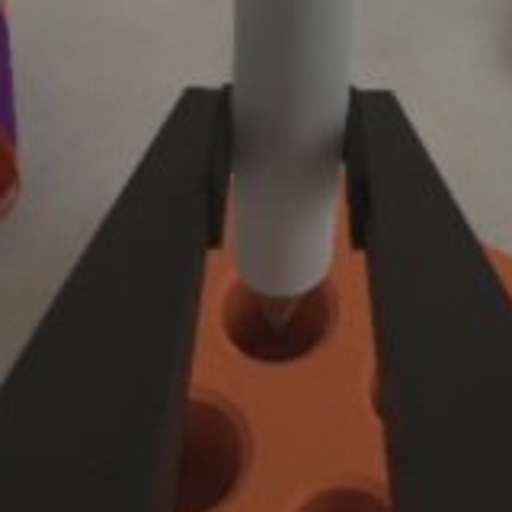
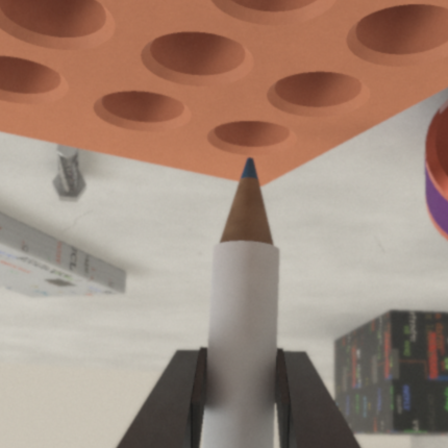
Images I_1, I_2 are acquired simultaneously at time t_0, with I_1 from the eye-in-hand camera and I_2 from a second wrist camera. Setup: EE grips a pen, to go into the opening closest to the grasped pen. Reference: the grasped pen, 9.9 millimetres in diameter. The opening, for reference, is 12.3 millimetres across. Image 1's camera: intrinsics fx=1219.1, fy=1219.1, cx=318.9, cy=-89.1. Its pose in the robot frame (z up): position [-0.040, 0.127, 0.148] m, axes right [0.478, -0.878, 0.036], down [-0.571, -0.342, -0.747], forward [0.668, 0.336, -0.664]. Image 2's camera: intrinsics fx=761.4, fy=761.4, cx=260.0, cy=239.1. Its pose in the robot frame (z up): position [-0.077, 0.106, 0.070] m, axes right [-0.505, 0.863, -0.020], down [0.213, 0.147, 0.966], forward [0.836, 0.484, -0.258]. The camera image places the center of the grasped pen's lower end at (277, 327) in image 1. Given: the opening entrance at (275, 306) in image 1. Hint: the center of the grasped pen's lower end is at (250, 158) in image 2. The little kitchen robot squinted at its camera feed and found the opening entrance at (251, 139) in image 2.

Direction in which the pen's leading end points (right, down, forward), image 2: [0.04, -0.97, 0.26]
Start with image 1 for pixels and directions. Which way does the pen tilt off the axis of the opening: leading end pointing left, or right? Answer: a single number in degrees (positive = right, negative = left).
-1
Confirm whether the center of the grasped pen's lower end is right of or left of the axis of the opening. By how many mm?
Right, 0.2 mm
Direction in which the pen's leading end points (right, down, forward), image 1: [-0.05, 0.75, 0.66]
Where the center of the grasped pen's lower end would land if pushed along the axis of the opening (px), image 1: (276, 353)
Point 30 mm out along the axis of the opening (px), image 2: (247, 322)
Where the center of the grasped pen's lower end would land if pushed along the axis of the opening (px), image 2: (251, 124)
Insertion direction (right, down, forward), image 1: [-0.04, 0.75, 0.66]
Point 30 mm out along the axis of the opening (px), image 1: (279, 142)
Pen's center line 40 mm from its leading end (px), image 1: (291, 81)
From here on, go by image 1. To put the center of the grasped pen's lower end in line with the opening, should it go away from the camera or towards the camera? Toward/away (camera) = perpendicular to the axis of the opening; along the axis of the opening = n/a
Away
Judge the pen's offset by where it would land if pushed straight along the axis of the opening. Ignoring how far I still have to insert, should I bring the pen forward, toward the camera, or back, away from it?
I should bring it back.
